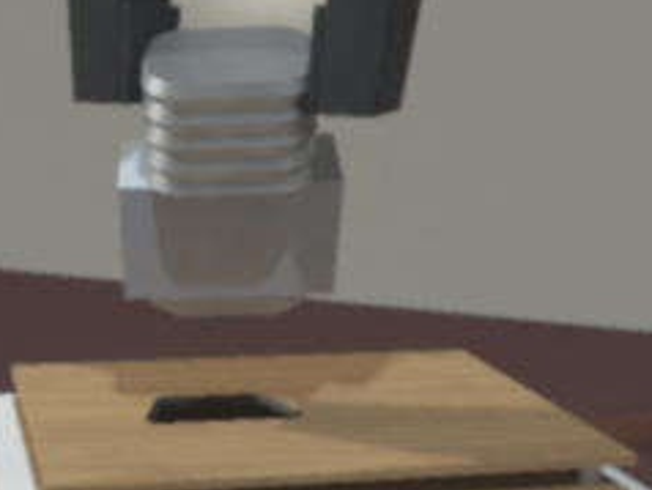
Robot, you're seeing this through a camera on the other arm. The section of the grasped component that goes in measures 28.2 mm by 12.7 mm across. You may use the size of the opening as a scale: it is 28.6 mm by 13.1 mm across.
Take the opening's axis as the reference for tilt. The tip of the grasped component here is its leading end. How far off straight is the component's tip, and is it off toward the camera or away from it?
21°, away from the camera

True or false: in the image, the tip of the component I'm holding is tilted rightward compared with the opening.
True

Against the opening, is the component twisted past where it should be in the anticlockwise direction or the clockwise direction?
clockwise
